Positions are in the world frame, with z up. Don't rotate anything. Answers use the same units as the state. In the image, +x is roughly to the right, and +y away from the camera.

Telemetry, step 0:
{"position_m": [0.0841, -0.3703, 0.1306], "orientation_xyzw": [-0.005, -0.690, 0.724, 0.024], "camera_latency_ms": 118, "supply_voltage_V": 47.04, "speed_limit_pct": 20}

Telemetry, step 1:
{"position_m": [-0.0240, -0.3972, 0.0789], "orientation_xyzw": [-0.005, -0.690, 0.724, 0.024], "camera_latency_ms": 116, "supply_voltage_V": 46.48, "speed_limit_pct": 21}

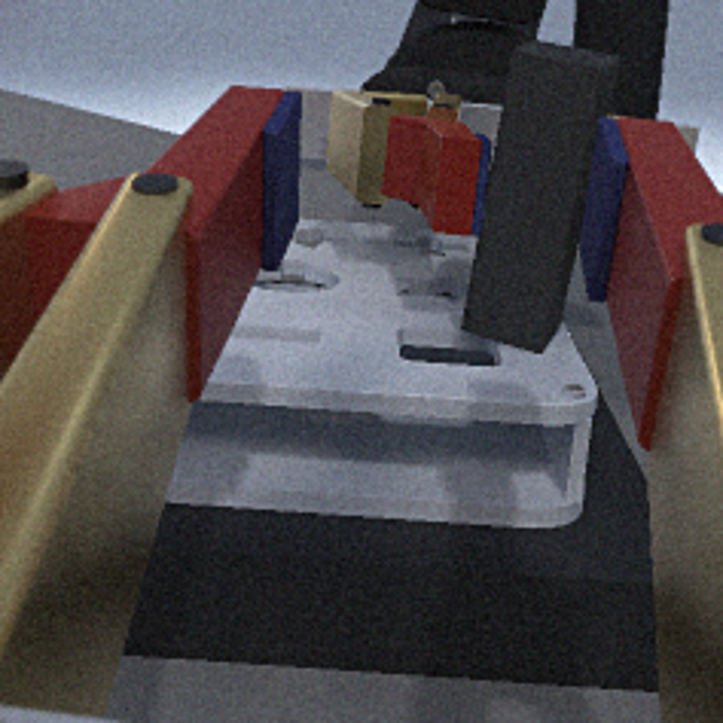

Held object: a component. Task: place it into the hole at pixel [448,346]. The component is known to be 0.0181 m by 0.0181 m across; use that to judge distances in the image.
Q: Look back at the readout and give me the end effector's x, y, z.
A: [-0.0240, -0.3972, 0.0789]
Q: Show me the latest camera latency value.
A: 116 ms
